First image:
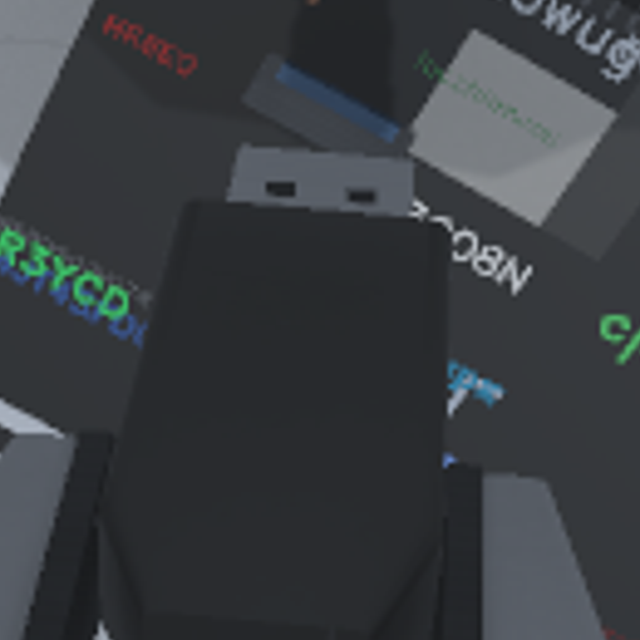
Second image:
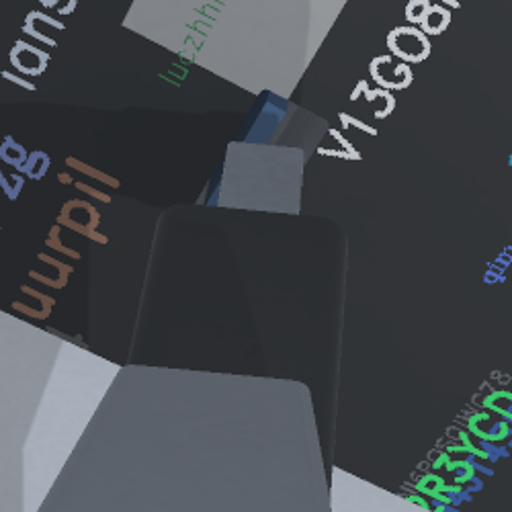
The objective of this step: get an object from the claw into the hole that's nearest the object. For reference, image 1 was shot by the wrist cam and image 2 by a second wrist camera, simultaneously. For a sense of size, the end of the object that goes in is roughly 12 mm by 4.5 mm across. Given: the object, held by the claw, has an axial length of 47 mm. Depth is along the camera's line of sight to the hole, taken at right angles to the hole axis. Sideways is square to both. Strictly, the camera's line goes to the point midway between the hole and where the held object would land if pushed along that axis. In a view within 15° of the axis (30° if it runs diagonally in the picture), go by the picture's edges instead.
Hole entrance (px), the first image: (329, 117)
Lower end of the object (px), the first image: (325, 179)
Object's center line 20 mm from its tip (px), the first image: (300, 345)
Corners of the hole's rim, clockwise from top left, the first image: (269, 50), (419, 133), (387, 183), (240, 101)
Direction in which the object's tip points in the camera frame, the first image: [0.04, -0.68, 0.73]
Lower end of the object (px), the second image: (260, 234)
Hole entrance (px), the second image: (253, 177)
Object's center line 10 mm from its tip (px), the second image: (248, 323)
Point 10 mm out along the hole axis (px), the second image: (231, 274)
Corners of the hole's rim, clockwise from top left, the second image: (263, 86), (331, 122), (245, 260), (180, 228)
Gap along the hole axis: 7.3 mm
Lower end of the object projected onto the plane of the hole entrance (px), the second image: (275, 163)
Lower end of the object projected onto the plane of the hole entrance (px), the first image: (344, 136)

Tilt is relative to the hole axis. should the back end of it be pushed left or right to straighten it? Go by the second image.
left

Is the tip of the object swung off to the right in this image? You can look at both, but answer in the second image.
No.

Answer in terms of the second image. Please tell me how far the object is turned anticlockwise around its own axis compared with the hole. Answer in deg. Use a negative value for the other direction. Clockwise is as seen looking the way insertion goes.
23.3

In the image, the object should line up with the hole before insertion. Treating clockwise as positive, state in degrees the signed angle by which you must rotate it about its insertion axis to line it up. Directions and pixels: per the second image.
+23.3°

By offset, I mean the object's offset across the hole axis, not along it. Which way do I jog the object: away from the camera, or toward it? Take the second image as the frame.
away

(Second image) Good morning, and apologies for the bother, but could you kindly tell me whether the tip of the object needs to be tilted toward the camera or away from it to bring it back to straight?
Toward

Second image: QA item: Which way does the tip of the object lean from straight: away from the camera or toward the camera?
The tip leans 7.4° away from the camera.

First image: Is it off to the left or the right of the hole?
right

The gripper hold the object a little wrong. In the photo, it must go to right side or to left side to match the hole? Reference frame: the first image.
Left side

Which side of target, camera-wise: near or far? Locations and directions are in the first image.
Far.
